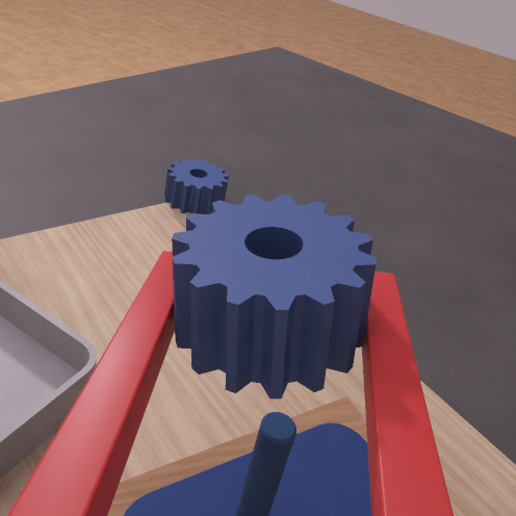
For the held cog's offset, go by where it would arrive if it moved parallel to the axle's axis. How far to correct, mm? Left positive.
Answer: -8.3 mm
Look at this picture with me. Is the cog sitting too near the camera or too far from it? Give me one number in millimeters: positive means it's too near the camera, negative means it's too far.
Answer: +11.0 mm
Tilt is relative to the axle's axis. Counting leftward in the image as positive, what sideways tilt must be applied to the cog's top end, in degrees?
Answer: -9°
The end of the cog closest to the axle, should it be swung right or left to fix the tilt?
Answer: It should be swung left.
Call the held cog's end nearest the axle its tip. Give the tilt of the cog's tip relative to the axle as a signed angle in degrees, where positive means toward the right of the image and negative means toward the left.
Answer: +9°
